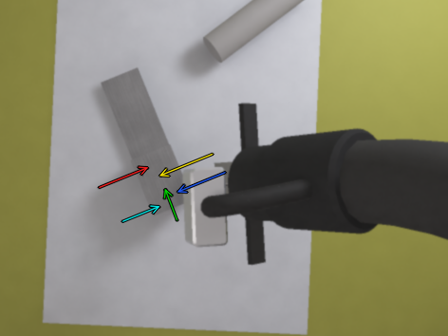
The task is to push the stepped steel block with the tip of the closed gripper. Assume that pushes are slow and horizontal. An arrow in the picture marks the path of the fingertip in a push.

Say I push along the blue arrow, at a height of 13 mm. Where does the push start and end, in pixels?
From [225, 172] to [178, 191]

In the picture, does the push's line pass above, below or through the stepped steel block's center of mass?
Below it

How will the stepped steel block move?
It slides, and turns clockwise by about 10° (seen from above).
